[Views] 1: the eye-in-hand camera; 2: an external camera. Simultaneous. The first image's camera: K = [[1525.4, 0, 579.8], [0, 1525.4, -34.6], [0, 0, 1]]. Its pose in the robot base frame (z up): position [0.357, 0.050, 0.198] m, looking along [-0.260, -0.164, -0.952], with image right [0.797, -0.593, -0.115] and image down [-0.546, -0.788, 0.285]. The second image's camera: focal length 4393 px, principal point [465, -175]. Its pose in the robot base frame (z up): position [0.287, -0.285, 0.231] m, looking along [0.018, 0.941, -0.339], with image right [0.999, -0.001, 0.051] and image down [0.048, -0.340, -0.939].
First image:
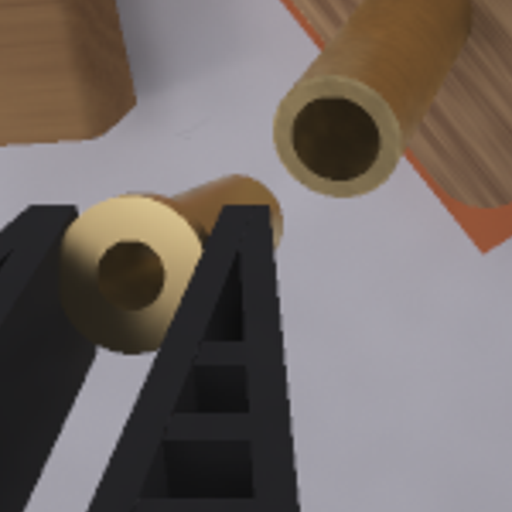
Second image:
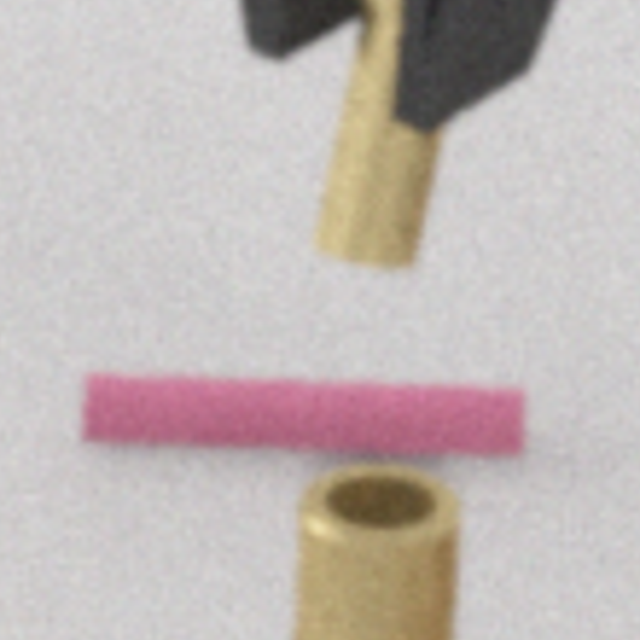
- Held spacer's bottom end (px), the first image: [236, 223]
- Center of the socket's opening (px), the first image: [335, 139]
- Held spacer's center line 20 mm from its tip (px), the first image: [144, 268]
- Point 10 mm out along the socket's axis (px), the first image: [307, 181]
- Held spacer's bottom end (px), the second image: [363, 255]
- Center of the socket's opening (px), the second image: [381, 501]
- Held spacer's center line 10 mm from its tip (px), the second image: [390, 133]
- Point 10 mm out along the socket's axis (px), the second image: [386, 389]
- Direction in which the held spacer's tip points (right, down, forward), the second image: [-0.21, 0.97, 0.10]
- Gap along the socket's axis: 20.4 mm
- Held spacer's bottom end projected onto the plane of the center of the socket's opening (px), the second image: [352, 486]
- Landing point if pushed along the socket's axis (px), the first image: [303, 132]

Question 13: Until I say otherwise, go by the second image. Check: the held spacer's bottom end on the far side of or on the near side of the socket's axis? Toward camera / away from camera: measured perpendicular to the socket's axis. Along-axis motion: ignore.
Far side

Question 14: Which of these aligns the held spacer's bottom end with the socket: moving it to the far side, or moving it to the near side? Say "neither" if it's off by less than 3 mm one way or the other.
neither

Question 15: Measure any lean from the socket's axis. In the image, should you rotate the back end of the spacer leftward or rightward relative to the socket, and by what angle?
Leftward, 9°

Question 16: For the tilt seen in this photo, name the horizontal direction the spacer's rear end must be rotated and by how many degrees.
Left, 9°

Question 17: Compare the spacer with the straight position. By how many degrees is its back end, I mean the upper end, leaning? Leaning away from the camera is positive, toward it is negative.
+14°

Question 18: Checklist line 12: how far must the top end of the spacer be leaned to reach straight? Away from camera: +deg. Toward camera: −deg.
-14°
